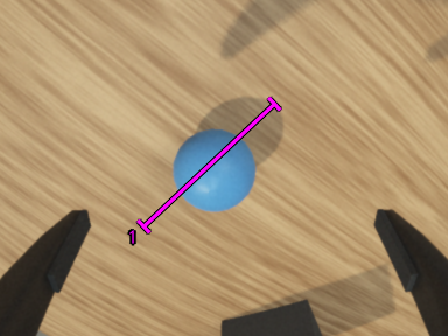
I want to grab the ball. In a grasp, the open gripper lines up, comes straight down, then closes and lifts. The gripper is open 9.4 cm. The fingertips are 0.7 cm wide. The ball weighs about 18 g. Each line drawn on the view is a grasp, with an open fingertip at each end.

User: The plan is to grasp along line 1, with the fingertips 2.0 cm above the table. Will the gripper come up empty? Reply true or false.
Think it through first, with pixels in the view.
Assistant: Open fingertips: [143, 226] and [274, 104]
Way in: clear.
The fingers overlap it by 1.9 cm from their tips.
Width at the pads: 3.8 cm
Once gripped, the pads press on it about 5° from head-on.
Weight: about 18 g
Center of mass: [214, 170], 0.4 cm horizontally from the middle of where it's gripped
The pads can hold that.
Answer: false
